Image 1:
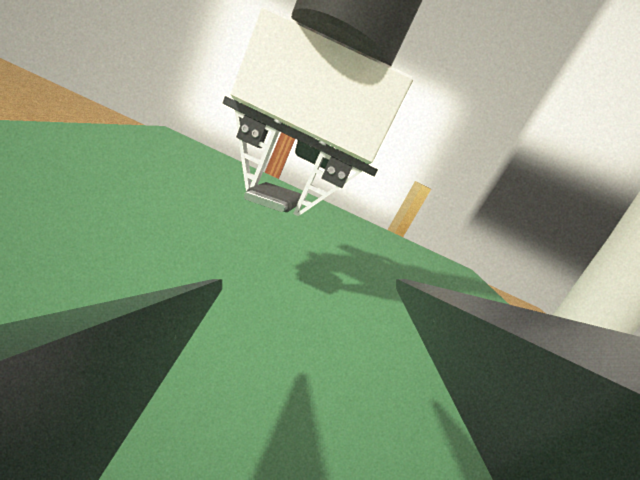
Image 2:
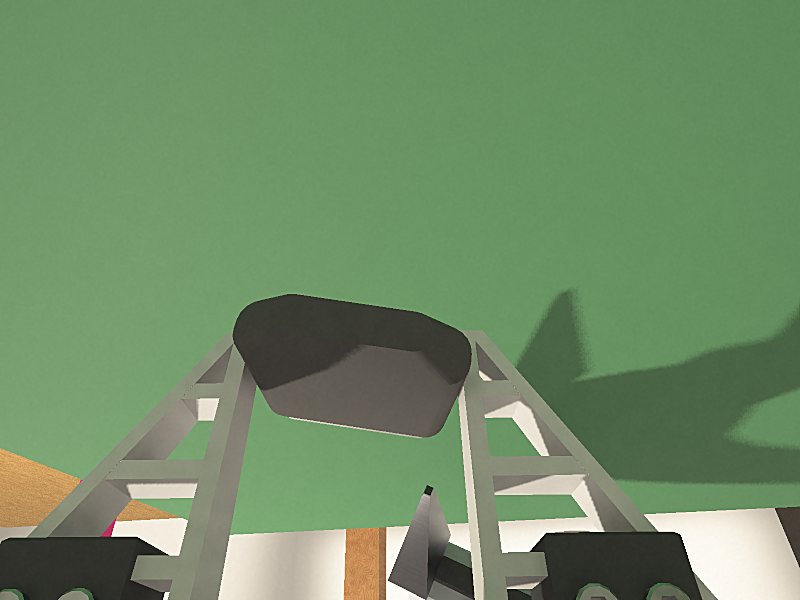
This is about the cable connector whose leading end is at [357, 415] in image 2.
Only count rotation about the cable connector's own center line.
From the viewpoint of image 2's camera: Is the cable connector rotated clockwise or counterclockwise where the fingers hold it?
clockwise
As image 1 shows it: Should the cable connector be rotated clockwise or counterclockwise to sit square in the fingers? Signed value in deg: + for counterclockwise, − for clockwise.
-8
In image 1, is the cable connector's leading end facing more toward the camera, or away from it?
toward
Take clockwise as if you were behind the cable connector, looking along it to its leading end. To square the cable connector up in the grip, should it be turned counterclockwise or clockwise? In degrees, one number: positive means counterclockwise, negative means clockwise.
8
